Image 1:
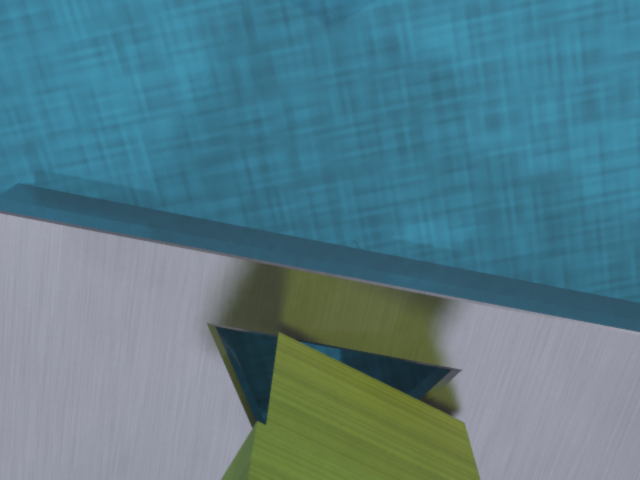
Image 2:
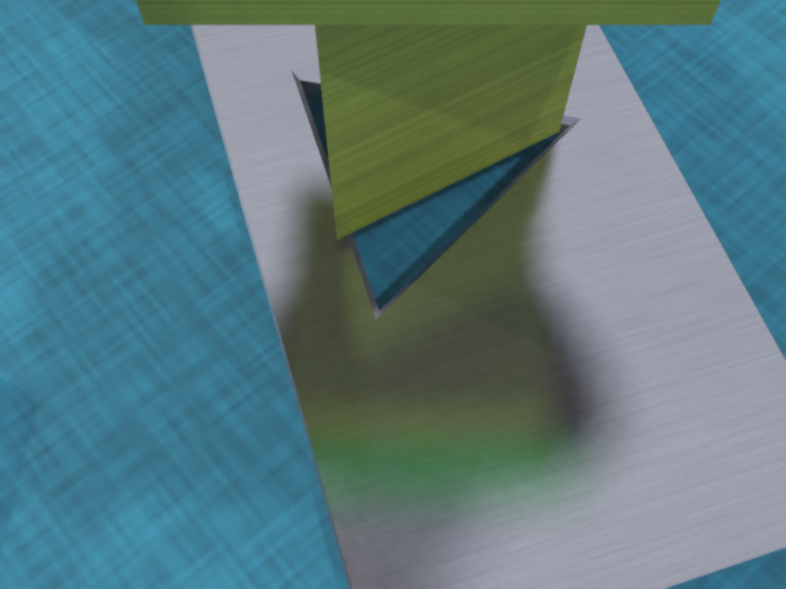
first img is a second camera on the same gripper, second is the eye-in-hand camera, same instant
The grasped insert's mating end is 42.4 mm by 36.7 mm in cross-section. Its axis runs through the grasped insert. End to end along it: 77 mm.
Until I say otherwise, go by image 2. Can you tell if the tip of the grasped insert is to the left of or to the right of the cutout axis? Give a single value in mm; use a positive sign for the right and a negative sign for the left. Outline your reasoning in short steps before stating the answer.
Tip at [413, 131], cutout at [416, 162]
Gap along the axis ≈ 1.9 mm
Pushed straight in, it lands at [413, 138]
Its miss has a component of 3.1 px to the left
Scale that way ≈ 5.94 px/mm
Offset = 3.1 / 5.94 = 0.5 mm
So: -0.5
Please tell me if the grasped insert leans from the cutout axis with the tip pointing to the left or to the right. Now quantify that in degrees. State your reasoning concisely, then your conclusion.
Tip at [413, 131]
20 mm back along its center line: [416, 47]
If it were straight, that would be at [414, 48]
The difference has a component of 1.8 px to the right
At about 6.74 px/mm, that's 1.8 / 6.74 = 0.3 mm
Its rear end leans asin(0.3 / 20) = 1° that way, so its tip points to the left
So: left, 1°
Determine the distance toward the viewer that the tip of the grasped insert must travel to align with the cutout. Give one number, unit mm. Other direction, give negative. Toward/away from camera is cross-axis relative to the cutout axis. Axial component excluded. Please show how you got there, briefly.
Image 2: tip at [413, 131], cutout at [416, 162]
Image 1: tip at [343, 423], cutout at [320, 409]
Let g be the gap along the axis, d the offset away from image 2's camera, and s the offset to the right in image 2
s ≈ -0.5 mm
In image 2 it looks 5.2 mm out along the axis: 0.58 g + 0.81 d = 5.2
In image 1 it looks 4.7 mm across the axis (right is positive): 0.88 d - 0.48 s = 4.7
Solving: g = 1.9 mm, d = 5.1 mm
So: +5.1
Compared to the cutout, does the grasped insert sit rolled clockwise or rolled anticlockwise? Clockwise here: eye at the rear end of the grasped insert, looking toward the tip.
clockwise
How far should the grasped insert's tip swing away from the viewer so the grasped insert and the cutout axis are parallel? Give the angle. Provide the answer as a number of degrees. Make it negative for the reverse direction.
0
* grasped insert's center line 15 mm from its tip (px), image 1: [344, 472]
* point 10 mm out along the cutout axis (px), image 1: [320, 439]
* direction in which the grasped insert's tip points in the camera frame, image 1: [0.01, -0.37, 0.93]
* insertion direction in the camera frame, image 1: [0.01, -0.35, 0.94]
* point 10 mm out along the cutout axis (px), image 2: [416, 125]
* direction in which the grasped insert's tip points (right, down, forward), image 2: [0.00, 0.46, 0.89]
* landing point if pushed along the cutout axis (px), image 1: [343, 418]
